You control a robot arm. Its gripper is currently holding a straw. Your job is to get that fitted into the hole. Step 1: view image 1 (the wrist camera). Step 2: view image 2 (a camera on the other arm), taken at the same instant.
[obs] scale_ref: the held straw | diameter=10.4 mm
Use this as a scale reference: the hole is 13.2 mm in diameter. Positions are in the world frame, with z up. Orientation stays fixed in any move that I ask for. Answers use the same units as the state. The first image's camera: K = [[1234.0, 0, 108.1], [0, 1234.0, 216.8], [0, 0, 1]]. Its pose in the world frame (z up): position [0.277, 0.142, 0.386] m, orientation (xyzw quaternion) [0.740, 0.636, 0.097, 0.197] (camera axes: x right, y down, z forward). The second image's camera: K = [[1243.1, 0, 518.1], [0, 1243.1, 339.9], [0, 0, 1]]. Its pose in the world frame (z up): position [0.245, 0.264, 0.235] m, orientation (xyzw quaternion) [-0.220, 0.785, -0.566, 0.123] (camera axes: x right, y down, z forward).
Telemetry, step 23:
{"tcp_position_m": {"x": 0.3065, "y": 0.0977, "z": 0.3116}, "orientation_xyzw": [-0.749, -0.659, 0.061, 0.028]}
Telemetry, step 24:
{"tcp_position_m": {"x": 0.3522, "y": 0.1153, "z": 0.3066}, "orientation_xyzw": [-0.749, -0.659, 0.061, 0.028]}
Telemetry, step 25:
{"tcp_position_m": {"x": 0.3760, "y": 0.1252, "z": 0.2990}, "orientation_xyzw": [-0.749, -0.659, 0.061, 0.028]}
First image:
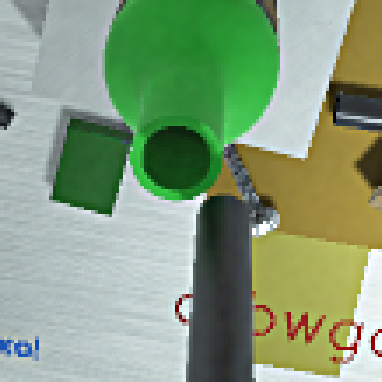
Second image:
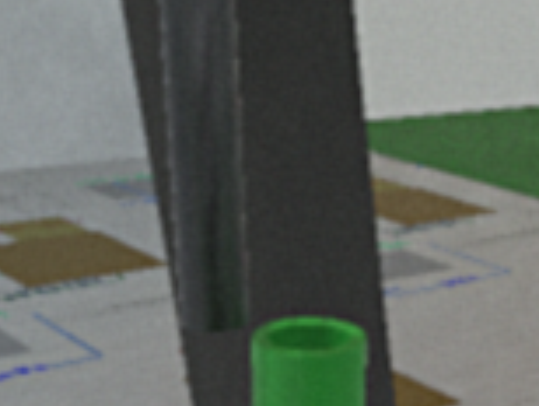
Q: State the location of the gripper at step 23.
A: {"x": 0.3065, "y": 0.0977, "z": 0.3116}
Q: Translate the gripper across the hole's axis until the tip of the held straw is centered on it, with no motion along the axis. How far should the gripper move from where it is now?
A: {"x": -0.0126, "y": -0.0074, "z": 0.0000}
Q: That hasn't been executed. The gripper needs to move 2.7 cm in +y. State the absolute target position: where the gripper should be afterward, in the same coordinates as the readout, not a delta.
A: {"x": 0.3760, "y": 0.1522, "z": 0.2990}
